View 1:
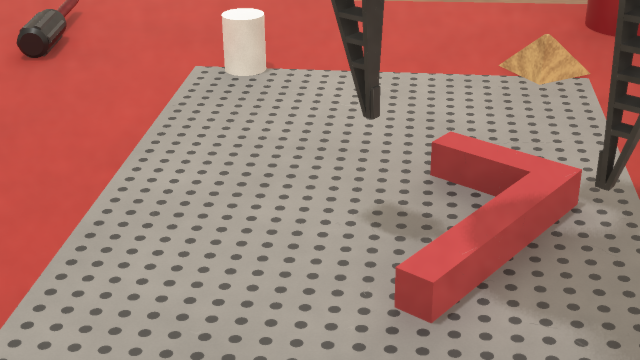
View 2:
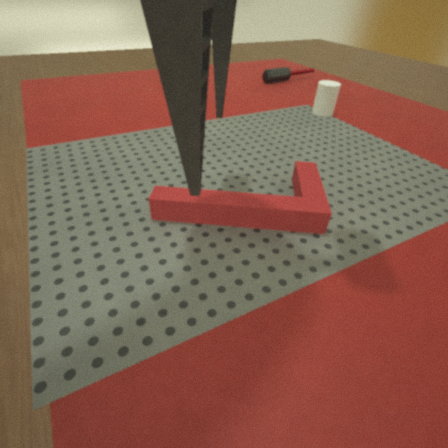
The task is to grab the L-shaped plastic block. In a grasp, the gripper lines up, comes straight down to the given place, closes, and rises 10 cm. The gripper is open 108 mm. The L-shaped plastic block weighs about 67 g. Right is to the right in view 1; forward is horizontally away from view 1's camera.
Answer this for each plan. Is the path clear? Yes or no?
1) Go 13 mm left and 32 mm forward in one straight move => Yes
